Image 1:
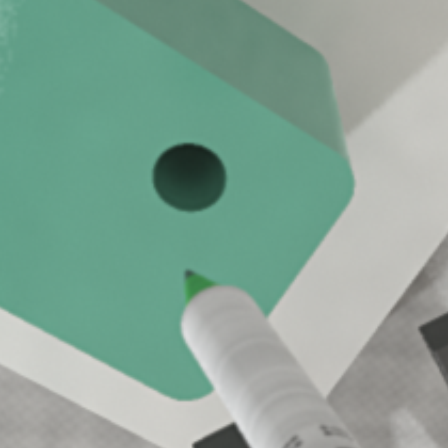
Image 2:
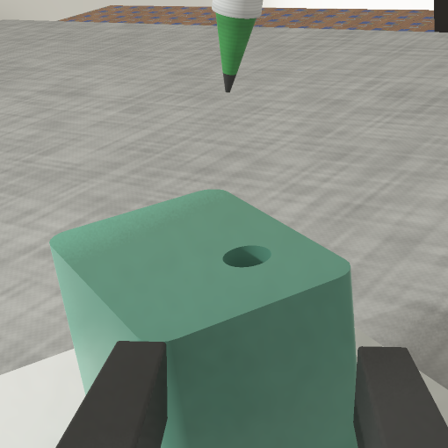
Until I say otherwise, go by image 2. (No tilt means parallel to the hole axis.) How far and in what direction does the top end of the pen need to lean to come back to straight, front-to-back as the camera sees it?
5.7° away from the camera
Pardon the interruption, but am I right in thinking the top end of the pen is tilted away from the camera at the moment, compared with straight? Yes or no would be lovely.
No
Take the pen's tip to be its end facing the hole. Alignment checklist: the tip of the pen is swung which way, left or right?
left
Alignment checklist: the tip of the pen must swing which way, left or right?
right
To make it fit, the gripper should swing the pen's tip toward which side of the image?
Right
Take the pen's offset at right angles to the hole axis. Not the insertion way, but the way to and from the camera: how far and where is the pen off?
0.8 mm too far from the camera
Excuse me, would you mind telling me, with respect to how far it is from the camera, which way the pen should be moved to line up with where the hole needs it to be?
Nearer the camera
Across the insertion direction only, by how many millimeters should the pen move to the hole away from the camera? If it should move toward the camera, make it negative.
-0.8 mm
